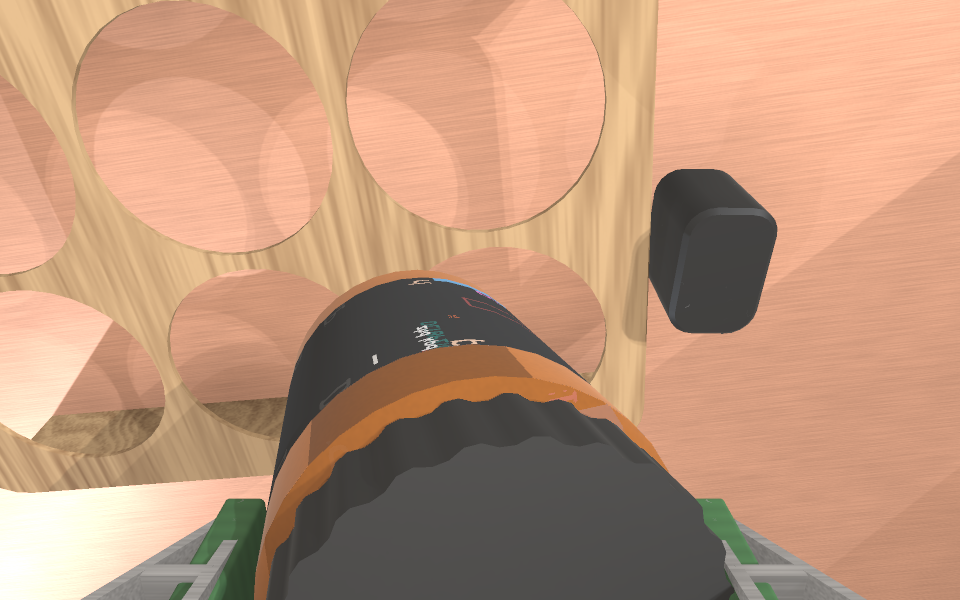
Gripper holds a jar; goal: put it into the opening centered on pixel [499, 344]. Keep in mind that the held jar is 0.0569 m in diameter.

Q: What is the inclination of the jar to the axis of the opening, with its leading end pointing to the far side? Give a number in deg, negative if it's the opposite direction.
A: 17

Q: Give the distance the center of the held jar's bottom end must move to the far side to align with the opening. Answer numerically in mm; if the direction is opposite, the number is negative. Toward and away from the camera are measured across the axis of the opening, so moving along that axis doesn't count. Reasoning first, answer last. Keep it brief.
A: Leading end at (414, 384), opening at (499, 344)
Gap along the axis ≈ 37.9 mm
Pushed straight in, it lands at (425, 305)
Its miss has a component of 35.5 px to the near side
Scale that way ≈ 2.84 px/mm
Offset = 35.5 / 2.84 = 12.5 mm
Final answer: 12.5

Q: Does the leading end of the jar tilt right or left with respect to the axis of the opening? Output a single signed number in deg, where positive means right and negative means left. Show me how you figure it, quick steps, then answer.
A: Leading end at (414, 384)
50 mm back along its center line: (450, 487)
If it were straight, that would be at (388, 559)
The difference has a component of 60.4 px right
At about 5.88 px/mm, that's 60.4 / 5.88 = 10.3 mm
Its back end leans asin(10.3 / 50) = 12° that way, so its leading end points left
Final answer: -12

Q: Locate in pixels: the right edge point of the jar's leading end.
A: (518, 380)

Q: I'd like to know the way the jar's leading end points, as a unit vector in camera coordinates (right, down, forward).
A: [-0.22, -0.22, 0.95]

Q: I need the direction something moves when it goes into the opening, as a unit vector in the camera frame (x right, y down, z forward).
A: [0.00, -0.50, 0.87]

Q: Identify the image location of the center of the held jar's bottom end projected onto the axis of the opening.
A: (503, 427)
